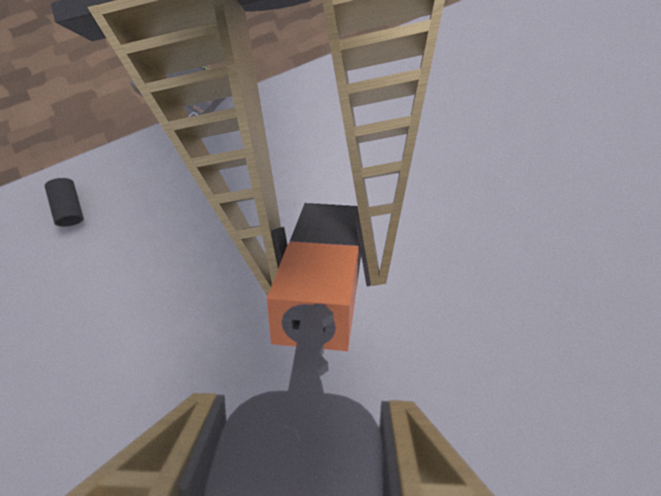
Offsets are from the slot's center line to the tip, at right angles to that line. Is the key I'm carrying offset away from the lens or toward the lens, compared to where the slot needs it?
It's offset toward the lens.
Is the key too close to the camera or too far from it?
Too close
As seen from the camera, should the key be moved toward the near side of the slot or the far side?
far
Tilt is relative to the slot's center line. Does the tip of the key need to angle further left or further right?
Further right
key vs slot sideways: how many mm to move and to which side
2 mm, left
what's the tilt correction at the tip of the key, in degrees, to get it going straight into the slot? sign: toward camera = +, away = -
-2°
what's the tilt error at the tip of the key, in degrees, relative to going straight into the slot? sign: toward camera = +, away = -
+2°
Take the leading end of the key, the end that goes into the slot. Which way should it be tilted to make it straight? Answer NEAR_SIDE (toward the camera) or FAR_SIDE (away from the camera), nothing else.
FAR_SIDE
